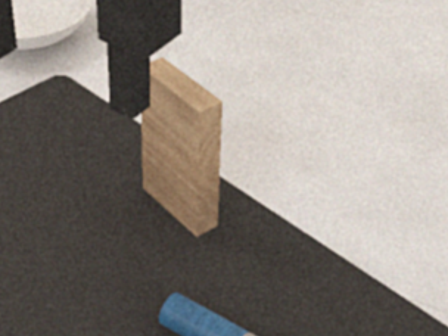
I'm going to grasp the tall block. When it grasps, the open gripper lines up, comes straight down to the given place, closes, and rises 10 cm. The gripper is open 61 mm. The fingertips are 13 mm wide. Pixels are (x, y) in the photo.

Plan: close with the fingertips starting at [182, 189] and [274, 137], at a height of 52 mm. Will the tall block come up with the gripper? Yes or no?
No
